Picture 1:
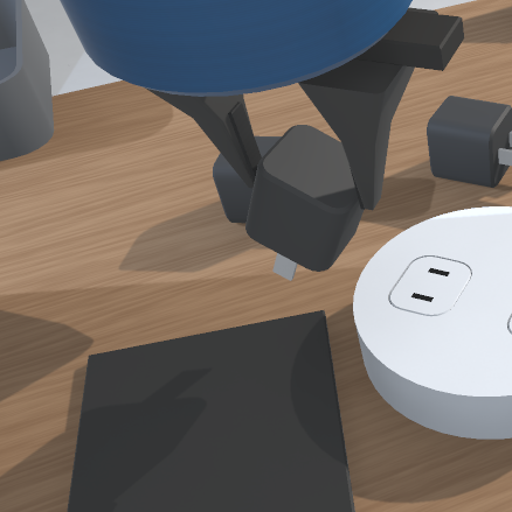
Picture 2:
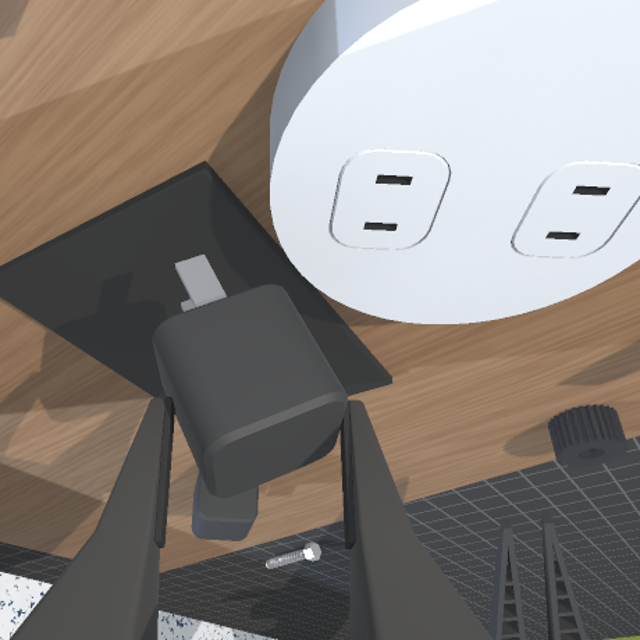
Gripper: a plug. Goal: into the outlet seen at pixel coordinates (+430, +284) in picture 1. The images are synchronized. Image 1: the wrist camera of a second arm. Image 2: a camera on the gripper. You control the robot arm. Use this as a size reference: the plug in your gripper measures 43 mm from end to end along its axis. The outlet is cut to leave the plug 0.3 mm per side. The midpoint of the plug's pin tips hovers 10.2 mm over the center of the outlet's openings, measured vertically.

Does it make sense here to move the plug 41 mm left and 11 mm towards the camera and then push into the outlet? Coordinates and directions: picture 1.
No. That move goes the wrong way. Swing the plug's tail end 20° left and 14° away from the camera, pivoting on its tip. Roll it 2° clockwise, as seen from its tail end. Shift the plug 41 mm right and 11 mm towards the camera. Then slide it straight in.
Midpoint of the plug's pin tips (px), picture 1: (292, 262)
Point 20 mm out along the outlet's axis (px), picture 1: (424, 235)
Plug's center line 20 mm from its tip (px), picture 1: (304, 220)
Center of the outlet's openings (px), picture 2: (387, 204)
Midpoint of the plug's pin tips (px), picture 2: (191, 280)
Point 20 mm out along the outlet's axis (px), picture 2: (397, 280)
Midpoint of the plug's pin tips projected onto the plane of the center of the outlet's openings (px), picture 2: (194, 244)
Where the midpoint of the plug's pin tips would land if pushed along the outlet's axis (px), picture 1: (299, 286)
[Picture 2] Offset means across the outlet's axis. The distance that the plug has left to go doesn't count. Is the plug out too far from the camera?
Yes
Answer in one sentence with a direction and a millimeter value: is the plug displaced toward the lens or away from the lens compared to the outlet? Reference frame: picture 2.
It is displaced 10 mm away from the lens.
